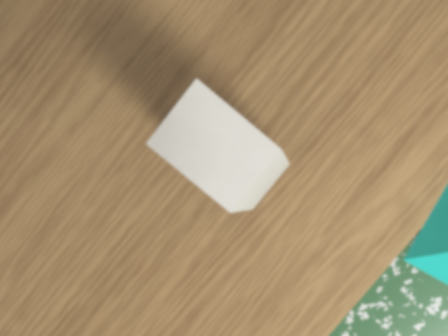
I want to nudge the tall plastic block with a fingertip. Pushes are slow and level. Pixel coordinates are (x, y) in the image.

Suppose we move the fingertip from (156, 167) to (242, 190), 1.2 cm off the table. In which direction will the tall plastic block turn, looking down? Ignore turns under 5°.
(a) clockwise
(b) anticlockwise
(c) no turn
b
